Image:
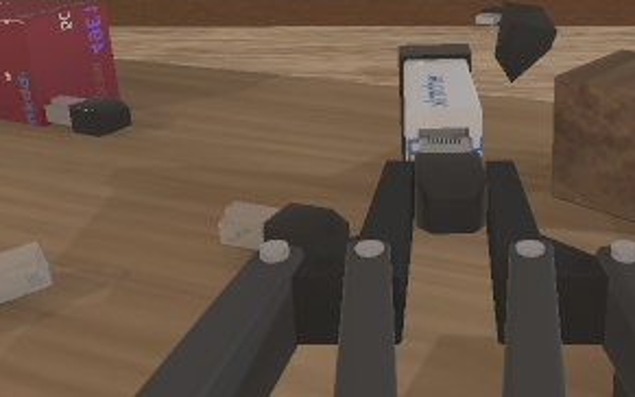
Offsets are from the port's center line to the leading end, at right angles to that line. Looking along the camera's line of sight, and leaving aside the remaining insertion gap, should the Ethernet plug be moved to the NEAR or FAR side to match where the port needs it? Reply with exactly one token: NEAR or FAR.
NEAR
